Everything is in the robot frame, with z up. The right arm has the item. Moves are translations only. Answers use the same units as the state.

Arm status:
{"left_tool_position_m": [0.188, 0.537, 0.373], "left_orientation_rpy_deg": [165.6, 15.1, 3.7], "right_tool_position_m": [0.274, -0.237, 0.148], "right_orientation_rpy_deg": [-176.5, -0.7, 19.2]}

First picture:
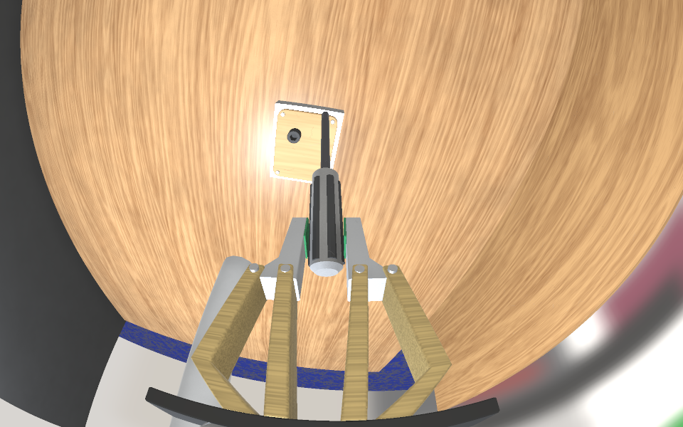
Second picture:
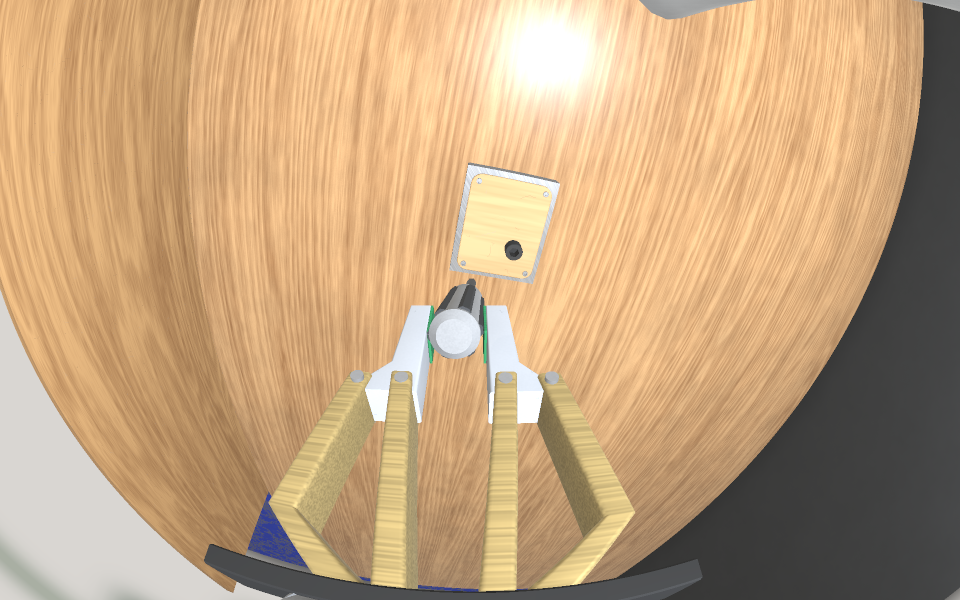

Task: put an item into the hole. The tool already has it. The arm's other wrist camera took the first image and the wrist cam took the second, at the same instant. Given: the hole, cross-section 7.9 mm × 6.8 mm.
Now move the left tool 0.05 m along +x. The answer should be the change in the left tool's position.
[0.050, 0.000, 0.000]
